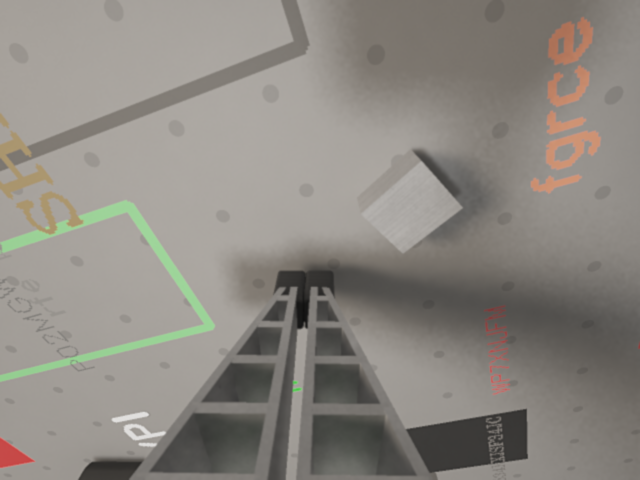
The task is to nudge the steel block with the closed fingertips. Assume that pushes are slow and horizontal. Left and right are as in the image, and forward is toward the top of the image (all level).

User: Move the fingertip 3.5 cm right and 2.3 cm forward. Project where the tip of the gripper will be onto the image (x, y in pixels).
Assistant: (408, 228)

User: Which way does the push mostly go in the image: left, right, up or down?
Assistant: right

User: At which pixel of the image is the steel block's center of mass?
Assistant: (406, 202)

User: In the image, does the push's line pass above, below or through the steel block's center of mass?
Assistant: Below it

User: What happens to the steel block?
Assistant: It slides, and turns counterclockwise by about 45° (seen from above).
